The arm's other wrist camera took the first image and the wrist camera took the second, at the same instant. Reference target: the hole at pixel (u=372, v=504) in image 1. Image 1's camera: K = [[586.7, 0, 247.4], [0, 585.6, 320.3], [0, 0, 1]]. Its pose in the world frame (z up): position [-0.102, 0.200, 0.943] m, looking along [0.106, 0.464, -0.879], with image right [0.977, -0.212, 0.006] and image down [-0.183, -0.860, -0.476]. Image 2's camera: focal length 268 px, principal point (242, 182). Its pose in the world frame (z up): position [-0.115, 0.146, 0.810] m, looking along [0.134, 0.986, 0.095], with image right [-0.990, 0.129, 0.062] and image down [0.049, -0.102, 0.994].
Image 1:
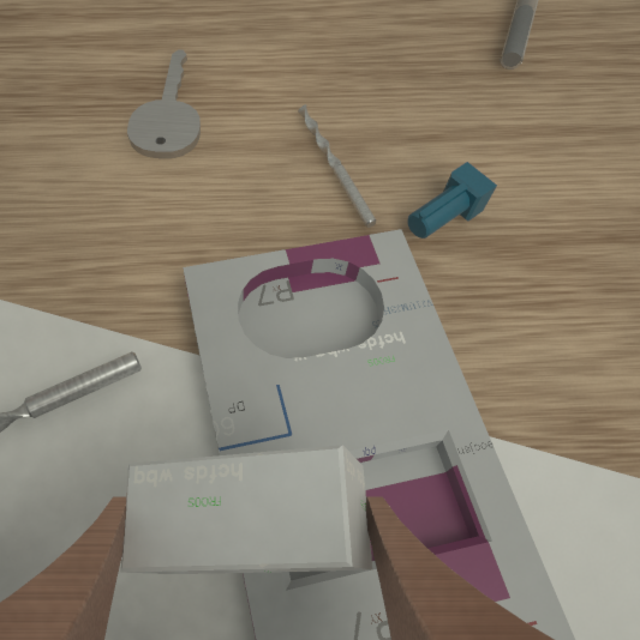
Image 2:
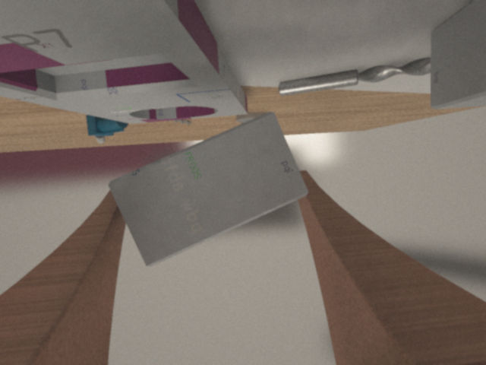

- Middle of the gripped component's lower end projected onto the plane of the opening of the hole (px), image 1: (263, 536)
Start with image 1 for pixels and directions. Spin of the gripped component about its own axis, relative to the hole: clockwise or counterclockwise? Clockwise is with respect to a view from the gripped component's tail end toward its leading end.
Clockwise
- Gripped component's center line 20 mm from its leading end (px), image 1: (234, 511)
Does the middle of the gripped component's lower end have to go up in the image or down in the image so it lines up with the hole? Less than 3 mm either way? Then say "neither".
Up
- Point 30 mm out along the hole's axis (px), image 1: (398, 477)
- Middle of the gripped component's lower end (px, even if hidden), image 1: (266, 521)
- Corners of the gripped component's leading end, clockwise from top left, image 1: (179, 483), (360, 470), (369, 566), (176, 570)
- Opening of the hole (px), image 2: (96, 82)
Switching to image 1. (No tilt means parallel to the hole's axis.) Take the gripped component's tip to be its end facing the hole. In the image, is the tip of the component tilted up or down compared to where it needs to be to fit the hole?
up
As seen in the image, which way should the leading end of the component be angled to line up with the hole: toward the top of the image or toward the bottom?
bottom
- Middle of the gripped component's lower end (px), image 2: (195, 149)
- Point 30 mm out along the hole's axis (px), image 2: (107, 181)
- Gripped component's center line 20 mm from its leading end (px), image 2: (224, 212)
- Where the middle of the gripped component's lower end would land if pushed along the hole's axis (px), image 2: (189, 70)
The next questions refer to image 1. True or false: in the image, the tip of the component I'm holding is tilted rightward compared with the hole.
True
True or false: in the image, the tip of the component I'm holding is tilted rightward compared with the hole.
True
